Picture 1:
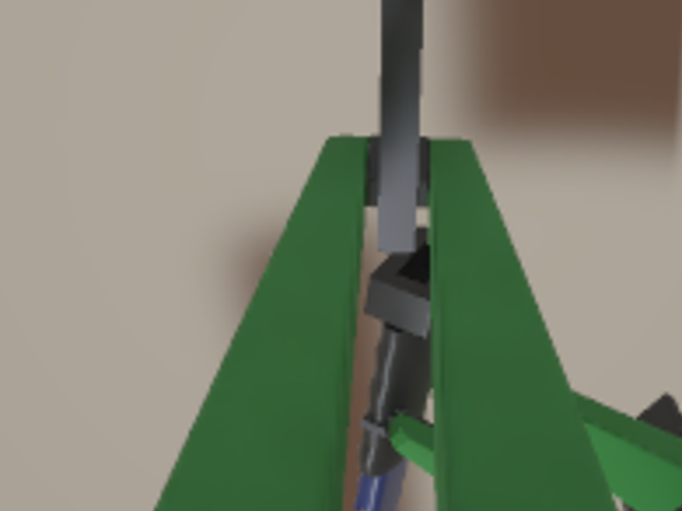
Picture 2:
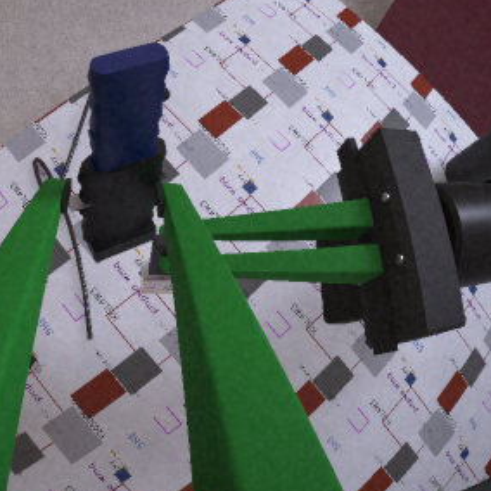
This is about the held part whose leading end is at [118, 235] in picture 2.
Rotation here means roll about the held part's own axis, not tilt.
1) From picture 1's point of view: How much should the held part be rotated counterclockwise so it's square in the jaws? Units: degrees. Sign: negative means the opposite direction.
+26
